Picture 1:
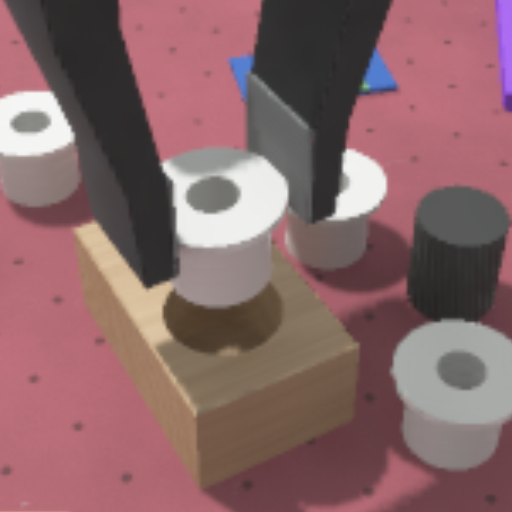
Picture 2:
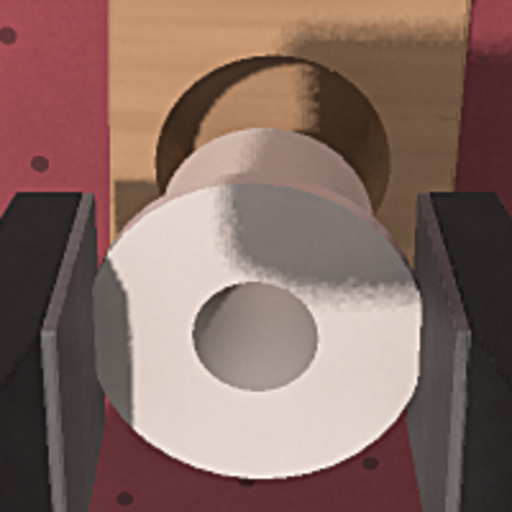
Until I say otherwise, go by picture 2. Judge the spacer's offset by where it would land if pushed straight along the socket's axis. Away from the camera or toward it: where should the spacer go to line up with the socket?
Toward it
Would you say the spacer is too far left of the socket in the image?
Yes
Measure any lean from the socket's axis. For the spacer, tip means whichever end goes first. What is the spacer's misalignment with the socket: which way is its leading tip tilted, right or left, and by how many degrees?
Right, 3 degrees
